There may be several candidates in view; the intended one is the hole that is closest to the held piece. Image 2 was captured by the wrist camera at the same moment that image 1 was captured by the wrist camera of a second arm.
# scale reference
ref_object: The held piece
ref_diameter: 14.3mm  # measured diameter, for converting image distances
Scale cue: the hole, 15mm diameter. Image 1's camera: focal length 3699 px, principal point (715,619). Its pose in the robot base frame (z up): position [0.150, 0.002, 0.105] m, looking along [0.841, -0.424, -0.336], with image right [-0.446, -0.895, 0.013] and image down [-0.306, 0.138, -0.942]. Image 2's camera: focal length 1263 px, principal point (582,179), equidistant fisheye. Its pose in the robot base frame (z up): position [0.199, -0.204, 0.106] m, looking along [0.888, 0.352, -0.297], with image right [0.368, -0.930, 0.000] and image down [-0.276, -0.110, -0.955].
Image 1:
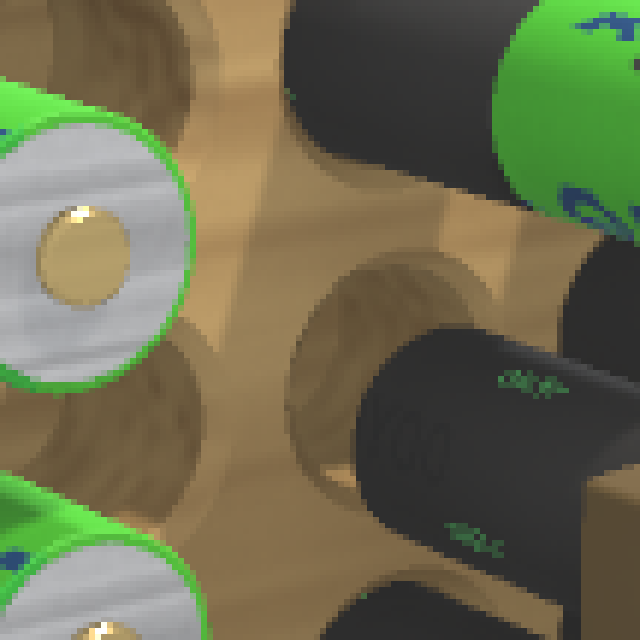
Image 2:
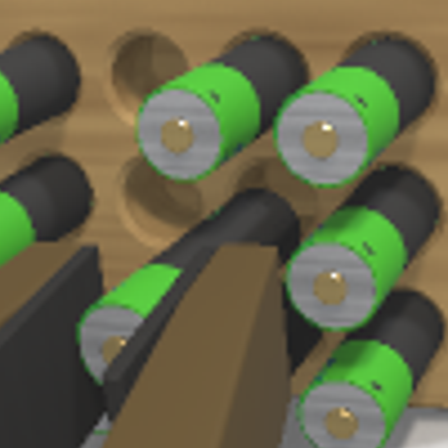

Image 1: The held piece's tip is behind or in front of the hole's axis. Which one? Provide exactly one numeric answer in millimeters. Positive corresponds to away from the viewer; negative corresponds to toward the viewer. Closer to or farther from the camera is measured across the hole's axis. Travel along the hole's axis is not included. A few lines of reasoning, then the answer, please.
Image 1: tip at (442,432), hole at (400,383)
Image 2: tip at (262,227), hole at (271,206)
Let g be the gap along the axis, d the offset away from image 1's camera, and s the offset downward in image 1
s ≈ 2.1 mm
In image 1 it looks 3.6 mm out along the axis: 0.63 g + 0.78 d - 0.01 s = 3.6
In image 2 it looks 3.5 mm out along the axis: 0.47 g - 0.34 d + 0.81 s = 3.5
Solving: g = 4.5 mm, d = 1.0 mm
Answer: 1.0
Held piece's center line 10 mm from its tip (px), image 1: (536,469)
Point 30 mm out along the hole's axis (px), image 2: (200,270)
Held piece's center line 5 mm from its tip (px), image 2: (250,238)
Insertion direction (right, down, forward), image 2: [0.13, -0.29, 0.95]
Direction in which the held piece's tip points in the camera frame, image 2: [0.15, -0.29, 0.94]
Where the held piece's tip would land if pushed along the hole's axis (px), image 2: (271,219)
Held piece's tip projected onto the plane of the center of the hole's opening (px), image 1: (400,417)
